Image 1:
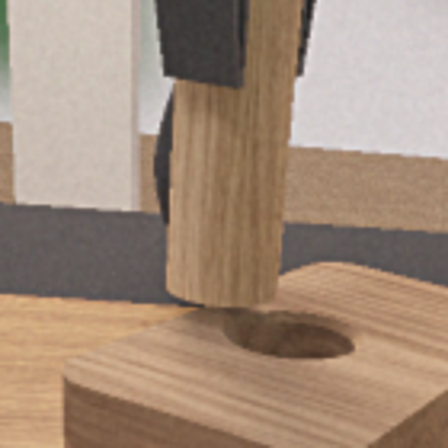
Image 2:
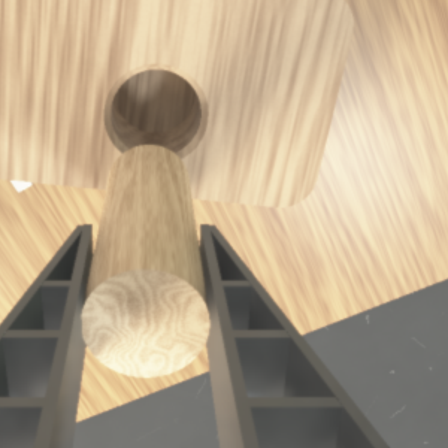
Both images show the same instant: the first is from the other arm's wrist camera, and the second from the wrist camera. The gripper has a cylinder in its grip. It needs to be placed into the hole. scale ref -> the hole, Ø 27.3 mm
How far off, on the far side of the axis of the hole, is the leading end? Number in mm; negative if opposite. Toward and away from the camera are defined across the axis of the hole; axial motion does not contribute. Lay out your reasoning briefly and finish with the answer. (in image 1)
Image 1: leading end at (222,289), hole at (294,334)
Image 2: leading end at (148,183), hole at (156,116)
Let g be the gap along the axis, d the offset away from image 1's camera, and s the offset to the right in image 1
s ≈ -16.5 mm
In image 1 it looks 8.7 mm out along the axis: 0.94 g + 0.34 d + 0.01 s = 8.7
In image 2 it looks -3.3 mm across the axis (right is positive): -0.92 d - 0.38 s = -3.3
Solving: g = 5.7 mm, d = 10.4 mm
Answer: 10.4
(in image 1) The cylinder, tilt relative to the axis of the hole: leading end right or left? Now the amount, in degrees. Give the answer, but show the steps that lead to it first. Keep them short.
Leading end at (222,289)
30 mm back along its center line: (230,155)
If it were straight, that would be at (227,155)
The difference has a component of 3.0 px right
At about 4.74 px/mm, that's 3.0 / 4.74 = 0.6 mm
Its rear end leans asin(0.6 / 30) = 1° that way, so its leading end points left
Answer: left, 1°
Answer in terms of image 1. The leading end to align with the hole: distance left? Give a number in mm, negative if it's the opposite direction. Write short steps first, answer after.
Leading end at (222,289), hole at (294,334)
Gap along the axis ≈ 5.7 mm
Pushed straight in, it lands at (221,313)
Its miss has a component of 74.1 px left
Scale that way ≈ 4.5 px/mm
Offset = 74.1 / 4.5 = 16.5 mm
Answer: -16.5
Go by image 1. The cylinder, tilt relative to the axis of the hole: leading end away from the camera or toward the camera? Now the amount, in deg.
0°
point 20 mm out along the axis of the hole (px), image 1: (300,246)
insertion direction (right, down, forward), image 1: [-0.11, 0.90, 0.42]
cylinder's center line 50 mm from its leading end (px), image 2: (146,263)
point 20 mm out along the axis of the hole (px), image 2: (157,137)
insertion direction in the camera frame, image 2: [0.00, -0.42, 0.91]
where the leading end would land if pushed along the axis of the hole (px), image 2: (148,176)
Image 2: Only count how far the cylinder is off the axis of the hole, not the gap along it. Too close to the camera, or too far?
Too far.
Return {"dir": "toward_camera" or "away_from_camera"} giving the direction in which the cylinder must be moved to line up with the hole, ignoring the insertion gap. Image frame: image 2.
{"dir": "toward_camera"}
